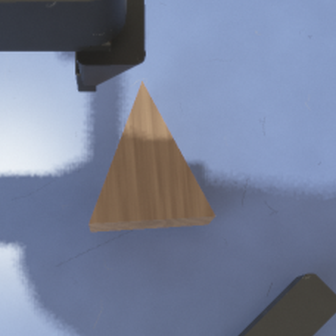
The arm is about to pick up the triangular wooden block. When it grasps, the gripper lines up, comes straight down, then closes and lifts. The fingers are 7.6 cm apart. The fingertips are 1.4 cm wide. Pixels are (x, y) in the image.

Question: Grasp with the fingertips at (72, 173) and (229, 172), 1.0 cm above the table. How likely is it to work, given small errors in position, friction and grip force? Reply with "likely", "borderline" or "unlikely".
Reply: likely
